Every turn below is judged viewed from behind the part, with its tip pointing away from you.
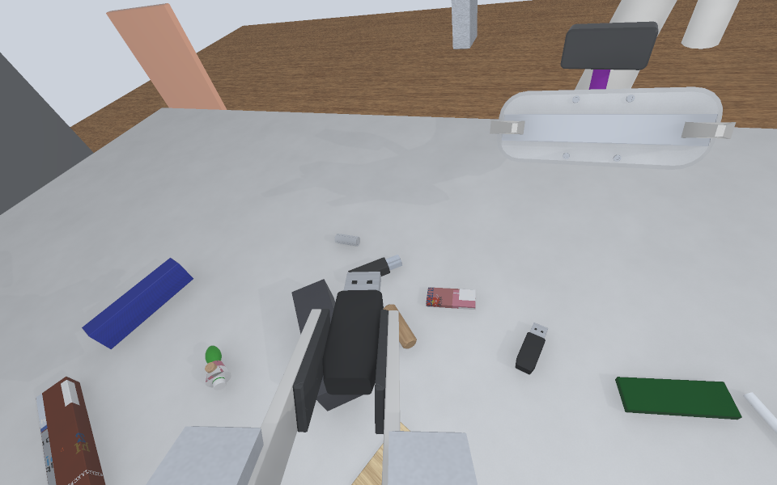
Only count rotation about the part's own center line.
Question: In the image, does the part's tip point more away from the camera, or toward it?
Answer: away
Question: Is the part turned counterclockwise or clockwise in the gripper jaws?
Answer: counterclockwise
